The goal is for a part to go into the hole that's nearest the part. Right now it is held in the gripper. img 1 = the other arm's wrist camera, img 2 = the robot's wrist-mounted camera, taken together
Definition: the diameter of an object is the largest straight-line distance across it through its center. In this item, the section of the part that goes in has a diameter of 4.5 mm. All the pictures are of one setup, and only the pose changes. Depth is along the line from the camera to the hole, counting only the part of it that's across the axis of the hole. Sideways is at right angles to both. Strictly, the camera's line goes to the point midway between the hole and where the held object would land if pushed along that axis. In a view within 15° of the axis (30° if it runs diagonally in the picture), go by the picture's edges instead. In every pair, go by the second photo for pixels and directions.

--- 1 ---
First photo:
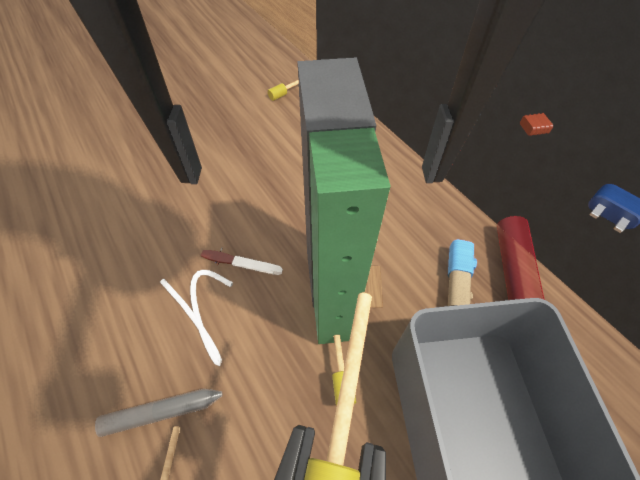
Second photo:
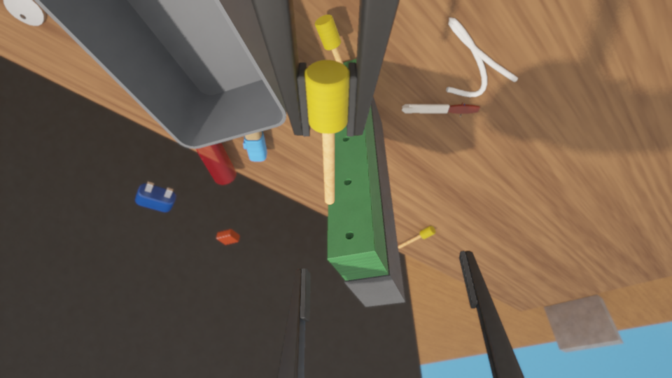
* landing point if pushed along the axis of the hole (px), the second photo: (352, 236)
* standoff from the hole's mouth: 36 mm

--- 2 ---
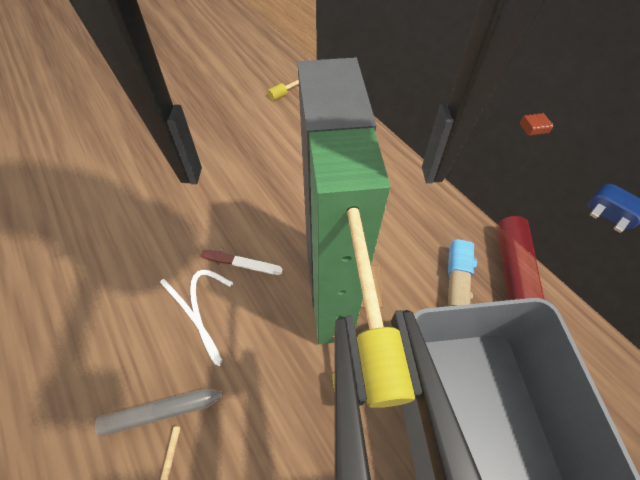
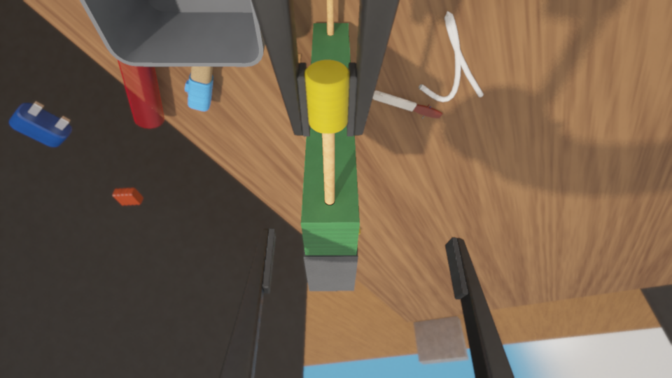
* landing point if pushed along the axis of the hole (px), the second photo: (329, 201)
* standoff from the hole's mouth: 0 mm

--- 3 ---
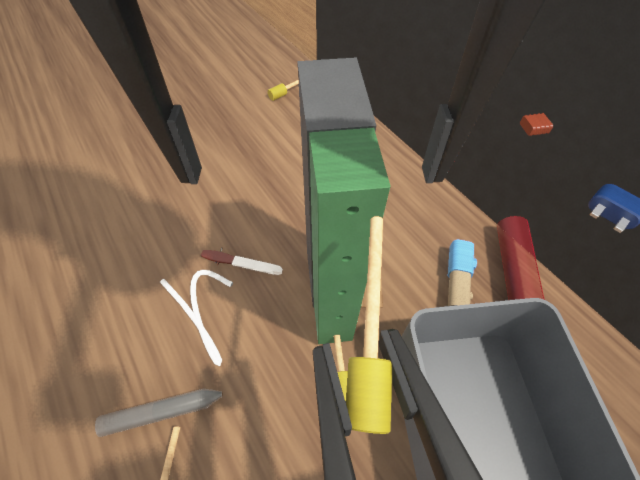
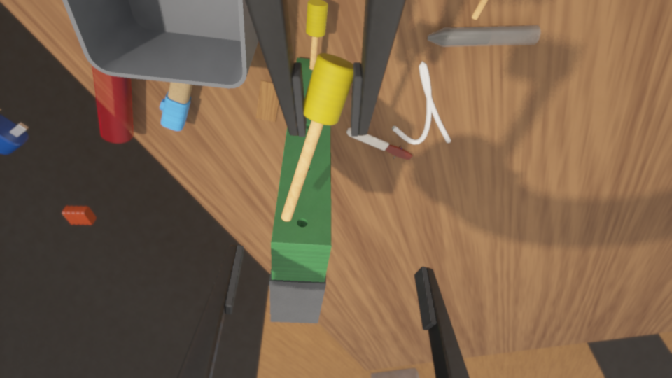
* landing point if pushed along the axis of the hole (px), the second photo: (285, 230)
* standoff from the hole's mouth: 8 mm

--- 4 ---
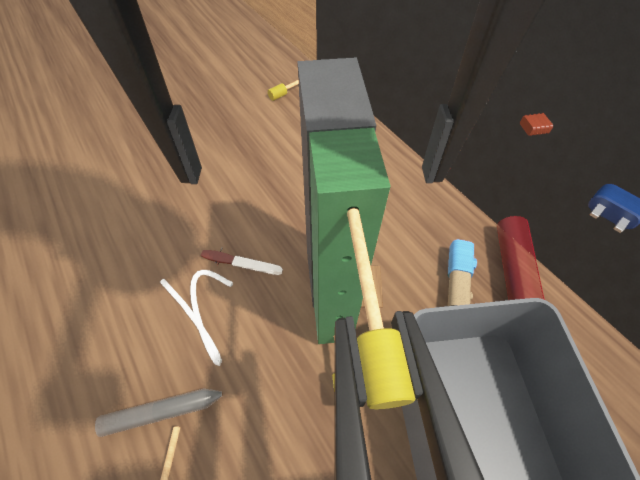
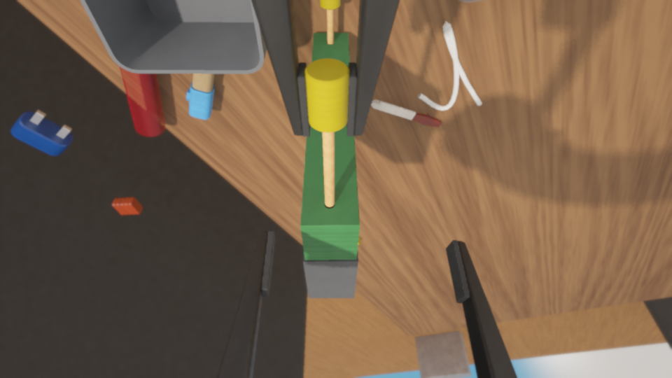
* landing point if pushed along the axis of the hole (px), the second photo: (329, 204)
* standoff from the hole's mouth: 1 mm

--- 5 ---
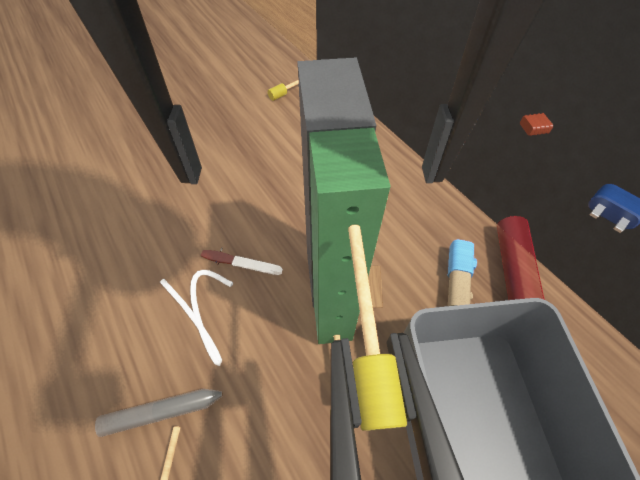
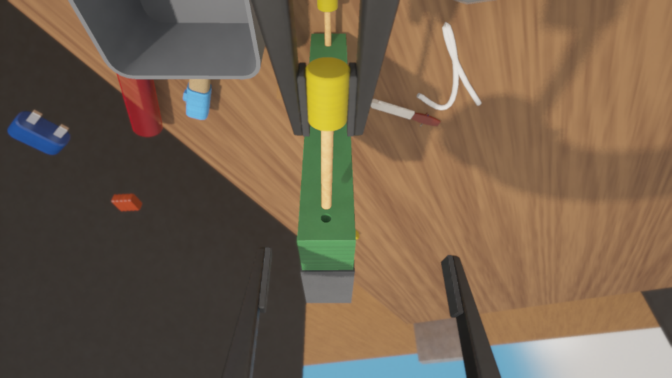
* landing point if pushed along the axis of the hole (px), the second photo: (326, 212)
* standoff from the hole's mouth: 6 mm

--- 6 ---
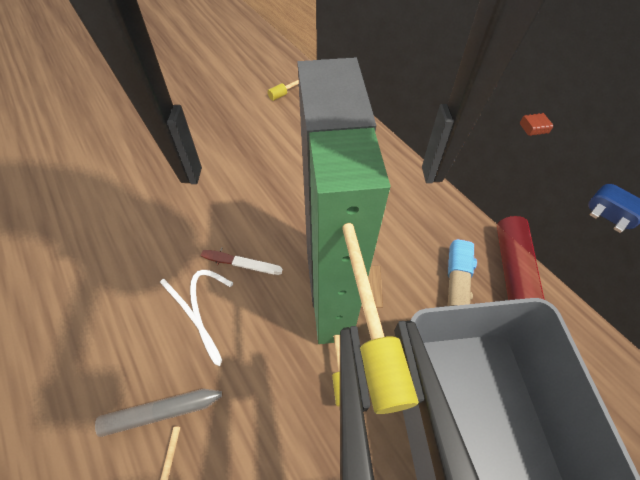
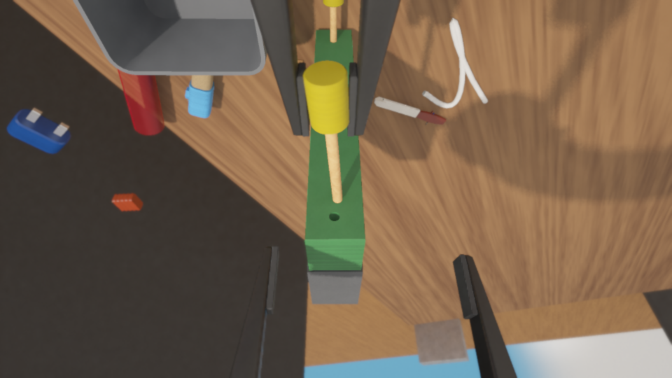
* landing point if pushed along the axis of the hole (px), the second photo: (337, 200)
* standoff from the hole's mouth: 1 mm
